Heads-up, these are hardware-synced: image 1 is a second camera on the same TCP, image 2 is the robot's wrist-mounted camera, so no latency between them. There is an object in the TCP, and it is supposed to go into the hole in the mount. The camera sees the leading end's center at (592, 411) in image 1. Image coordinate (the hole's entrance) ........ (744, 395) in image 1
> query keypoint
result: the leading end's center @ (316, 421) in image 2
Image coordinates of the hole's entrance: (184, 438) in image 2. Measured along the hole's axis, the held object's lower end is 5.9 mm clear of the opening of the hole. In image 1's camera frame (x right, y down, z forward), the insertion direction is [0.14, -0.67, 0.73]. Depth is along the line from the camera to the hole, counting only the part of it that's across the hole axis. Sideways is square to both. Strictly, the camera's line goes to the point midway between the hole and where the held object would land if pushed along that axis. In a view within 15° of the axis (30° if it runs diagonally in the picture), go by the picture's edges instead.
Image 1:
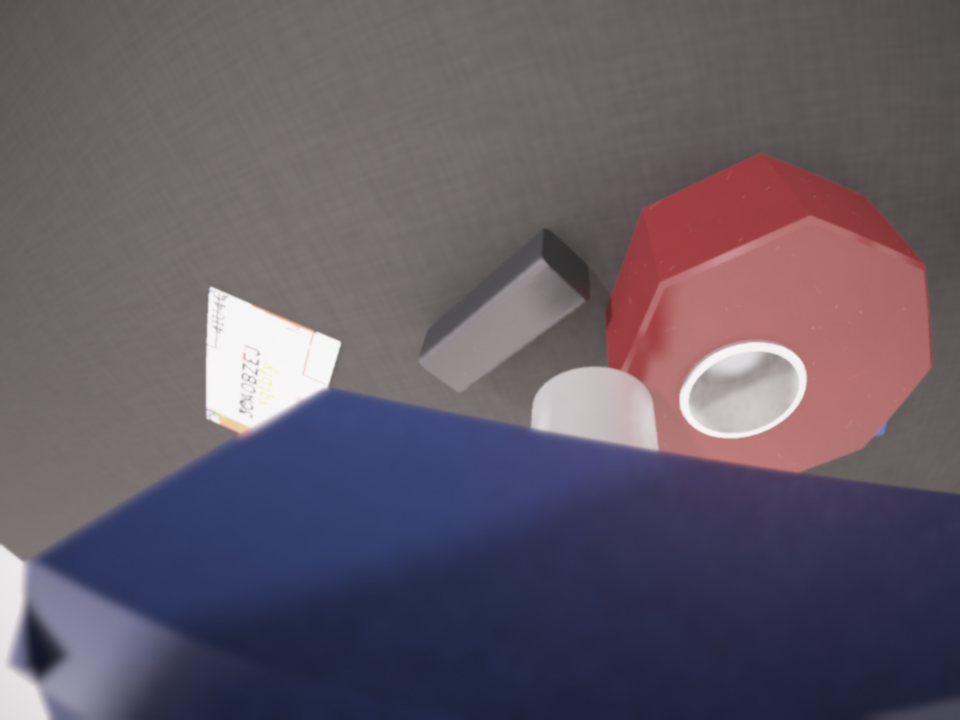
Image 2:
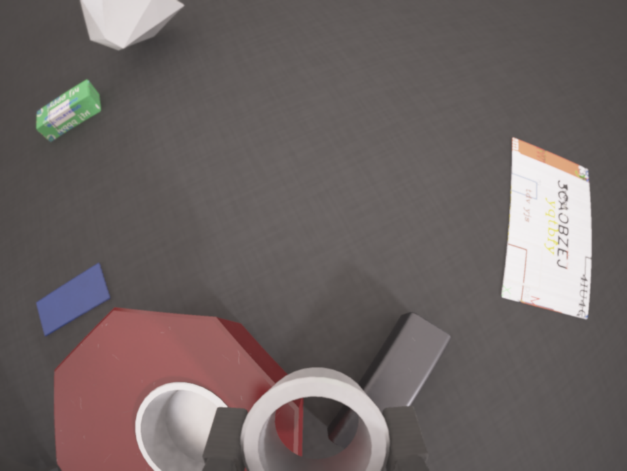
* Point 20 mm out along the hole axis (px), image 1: (760, 457)
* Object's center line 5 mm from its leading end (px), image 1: (593, 426)
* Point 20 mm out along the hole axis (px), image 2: (156, 456)
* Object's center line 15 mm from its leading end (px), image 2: (315, 435)
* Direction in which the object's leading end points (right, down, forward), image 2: [0.02, 0.30, 0.95]
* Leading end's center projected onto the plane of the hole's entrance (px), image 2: (316, 416)
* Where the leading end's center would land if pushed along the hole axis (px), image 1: (592, 393)
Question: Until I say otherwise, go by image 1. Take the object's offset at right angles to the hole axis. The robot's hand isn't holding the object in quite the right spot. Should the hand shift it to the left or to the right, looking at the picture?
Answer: It should shift it to the right.
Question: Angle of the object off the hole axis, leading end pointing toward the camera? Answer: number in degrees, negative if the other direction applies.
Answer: 0
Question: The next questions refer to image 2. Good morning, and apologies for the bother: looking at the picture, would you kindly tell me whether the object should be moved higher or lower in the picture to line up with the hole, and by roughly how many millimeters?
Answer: Lower, by 9.5 mm
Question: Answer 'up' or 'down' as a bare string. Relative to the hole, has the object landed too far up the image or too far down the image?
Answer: up
